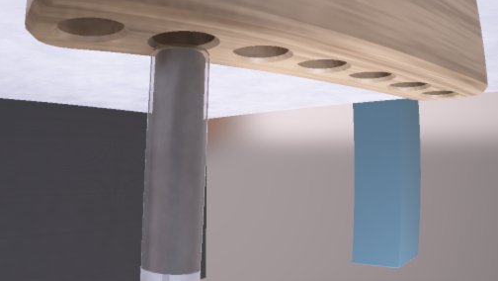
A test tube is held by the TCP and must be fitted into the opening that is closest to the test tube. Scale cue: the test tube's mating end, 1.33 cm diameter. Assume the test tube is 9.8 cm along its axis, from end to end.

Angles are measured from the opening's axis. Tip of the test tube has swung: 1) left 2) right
2
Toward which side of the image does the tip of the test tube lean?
Right
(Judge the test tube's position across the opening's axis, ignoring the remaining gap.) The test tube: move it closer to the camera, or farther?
Closer
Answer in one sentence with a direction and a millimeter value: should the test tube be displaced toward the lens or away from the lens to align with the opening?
It should be displaced 1.6 mm toward the lens.
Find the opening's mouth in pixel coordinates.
[183, 42]
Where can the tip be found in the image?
[180, 50]
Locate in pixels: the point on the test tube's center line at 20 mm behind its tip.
[176, 139]
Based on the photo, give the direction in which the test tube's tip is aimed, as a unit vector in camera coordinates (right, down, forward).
[0.05, -1.00, -0.01]
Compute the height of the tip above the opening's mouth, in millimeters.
1.5 mm
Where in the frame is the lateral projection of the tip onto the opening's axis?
[183, 48]
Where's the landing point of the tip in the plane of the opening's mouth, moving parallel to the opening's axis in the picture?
[180, 44]
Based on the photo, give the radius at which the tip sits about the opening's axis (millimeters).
1.8 mm
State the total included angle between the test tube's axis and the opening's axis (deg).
2.8 degrees
